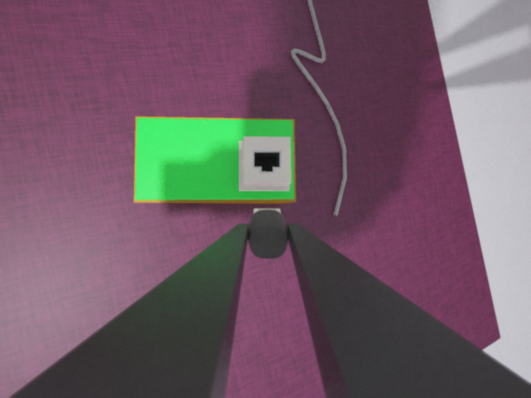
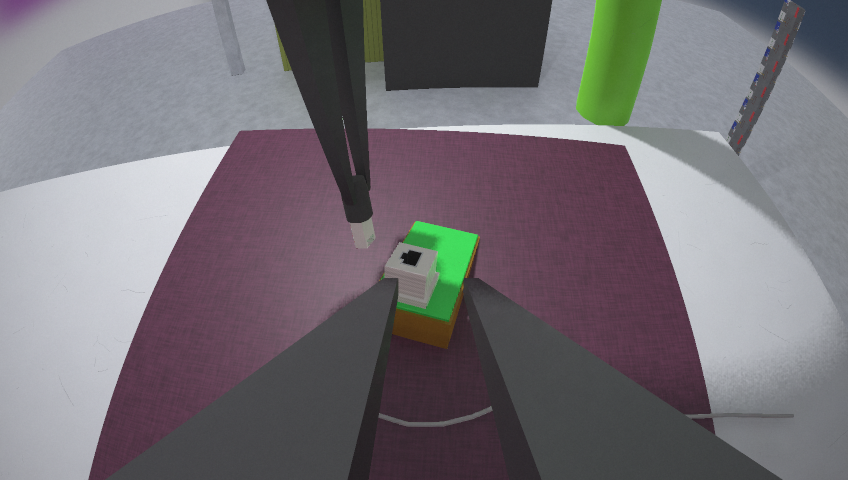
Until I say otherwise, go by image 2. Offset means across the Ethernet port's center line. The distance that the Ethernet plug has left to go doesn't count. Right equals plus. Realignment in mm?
24.4 mm
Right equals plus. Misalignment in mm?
-24.4 mm
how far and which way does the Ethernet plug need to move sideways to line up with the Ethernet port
24.4 mm right
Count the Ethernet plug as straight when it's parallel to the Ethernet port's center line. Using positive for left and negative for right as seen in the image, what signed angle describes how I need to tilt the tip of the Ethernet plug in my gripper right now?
12°
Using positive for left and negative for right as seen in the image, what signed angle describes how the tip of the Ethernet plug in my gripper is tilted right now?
-12°
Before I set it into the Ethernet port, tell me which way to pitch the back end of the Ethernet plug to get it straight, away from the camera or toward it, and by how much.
Toward the camera by 9°
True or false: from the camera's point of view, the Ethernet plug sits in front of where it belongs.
False
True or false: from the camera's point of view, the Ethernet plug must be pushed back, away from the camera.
False
